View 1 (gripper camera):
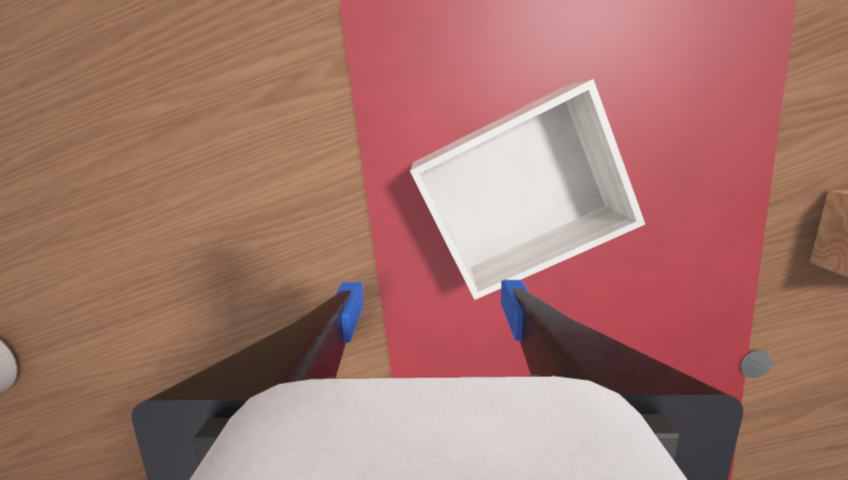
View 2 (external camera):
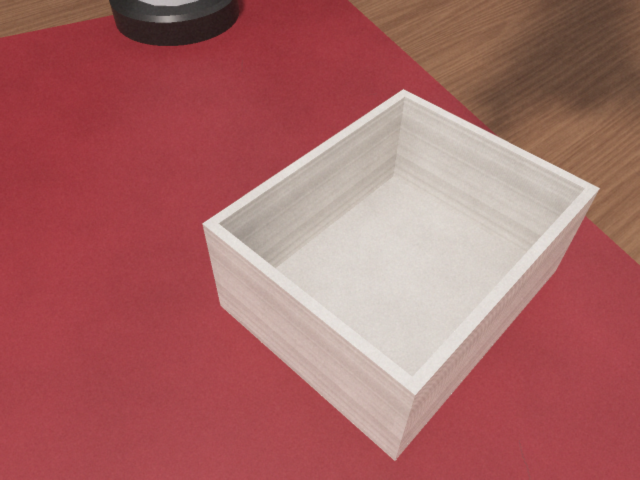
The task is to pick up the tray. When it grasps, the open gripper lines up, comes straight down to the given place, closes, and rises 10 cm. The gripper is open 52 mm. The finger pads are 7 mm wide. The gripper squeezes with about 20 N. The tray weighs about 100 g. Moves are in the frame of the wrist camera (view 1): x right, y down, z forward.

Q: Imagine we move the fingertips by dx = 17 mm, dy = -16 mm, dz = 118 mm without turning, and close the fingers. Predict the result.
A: It's held firmly, and lifts cleanly.

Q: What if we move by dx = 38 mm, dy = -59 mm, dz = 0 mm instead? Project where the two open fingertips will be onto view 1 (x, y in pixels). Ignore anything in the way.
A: (463, 139) and (601, 136)

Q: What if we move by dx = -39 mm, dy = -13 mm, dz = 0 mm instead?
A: (260, 261) and (396, 258)

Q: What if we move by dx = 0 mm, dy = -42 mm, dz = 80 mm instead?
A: (383, 203) and (474, 201)

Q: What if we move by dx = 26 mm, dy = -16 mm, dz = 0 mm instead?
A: (430, 251) and (568, 249)

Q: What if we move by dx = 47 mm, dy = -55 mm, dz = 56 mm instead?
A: (471, 172) and (572, 170)

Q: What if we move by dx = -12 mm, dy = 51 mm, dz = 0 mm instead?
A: (332, 427) and (469, 425)

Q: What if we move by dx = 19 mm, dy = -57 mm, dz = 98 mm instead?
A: (416, 180) and (501, 178)
